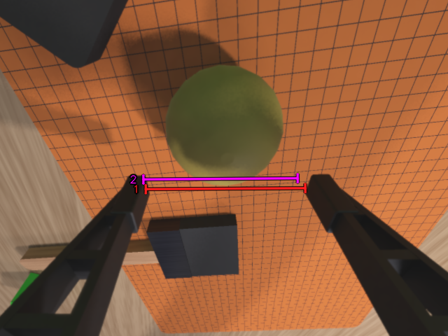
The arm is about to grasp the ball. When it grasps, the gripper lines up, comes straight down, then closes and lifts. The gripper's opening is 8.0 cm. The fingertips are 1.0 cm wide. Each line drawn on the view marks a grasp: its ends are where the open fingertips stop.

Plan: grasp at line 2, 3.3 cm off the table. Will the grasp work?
No.
